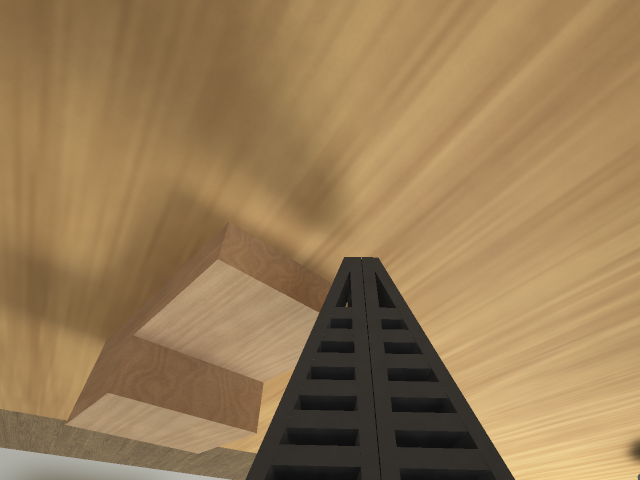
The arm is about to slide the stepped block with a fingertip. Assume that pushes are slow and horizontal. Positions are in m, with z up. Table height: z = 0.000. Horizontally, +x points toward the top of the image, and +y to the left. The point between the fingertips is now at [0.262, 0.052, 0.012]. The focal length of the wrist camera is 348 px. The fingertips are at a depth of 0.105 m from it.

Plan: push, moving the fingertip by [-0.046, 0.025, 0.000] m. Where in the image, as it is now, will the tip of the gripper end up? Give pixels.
[286, 344]

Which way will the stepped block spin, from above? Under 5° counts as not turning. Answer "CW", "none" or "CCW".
CW
